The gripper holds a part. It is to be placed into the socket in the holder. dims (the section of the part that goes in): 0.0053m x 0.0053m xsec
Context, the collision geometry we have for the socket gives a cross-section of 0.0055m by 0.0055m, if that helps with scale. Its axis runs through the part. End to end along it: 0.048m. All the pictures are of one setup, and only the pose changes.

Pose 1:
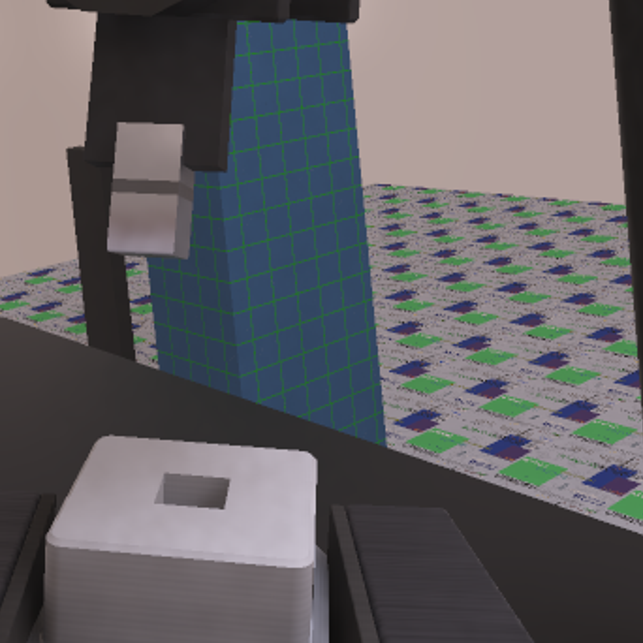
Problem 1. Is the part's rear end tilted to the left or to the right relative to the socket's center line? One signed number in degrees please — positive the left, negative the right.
-2

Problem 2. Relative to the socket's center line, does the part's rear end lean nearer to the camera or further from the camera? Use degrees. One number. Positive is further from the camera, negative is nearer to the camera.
+17
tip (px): (148, 255)
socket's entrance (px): (193, 490)
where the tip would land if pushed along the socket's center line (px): (138, 488)

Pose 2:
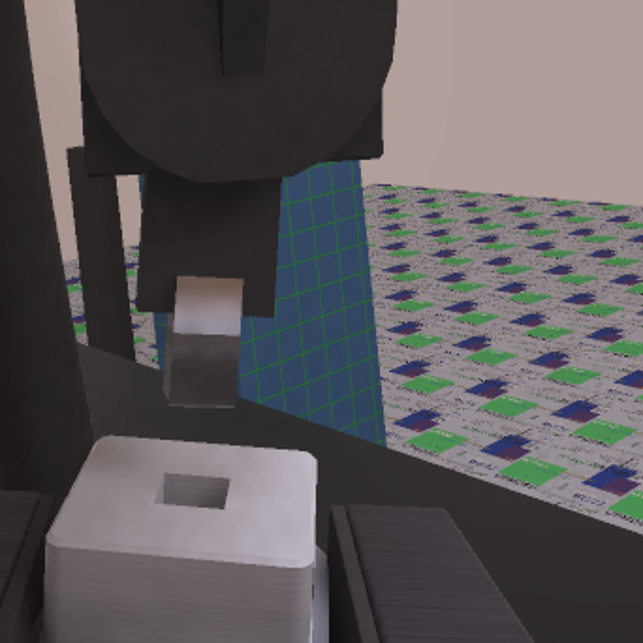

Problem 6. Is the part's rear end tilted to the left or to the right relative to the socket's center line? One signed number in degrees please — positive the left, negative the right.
-1

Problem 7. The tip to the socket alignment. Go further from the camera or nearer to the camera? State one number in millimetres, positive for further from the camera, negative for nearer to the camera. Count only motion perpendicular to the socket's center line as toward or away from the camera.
-1.3

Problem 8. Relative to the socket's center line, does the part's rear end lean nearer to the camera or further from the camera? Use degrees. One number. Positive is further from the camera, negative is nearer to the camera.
+10

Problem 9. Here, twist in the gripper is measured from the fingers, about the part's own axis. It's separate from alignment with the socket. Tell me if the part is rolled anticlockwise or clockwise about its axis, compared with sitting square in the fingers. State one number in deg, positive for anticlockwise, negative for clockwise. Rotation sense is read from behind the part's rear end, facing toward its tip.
0
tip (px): (198, 400)
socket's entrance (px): (193, 490)
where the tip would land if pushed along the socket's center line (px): (194, 483)
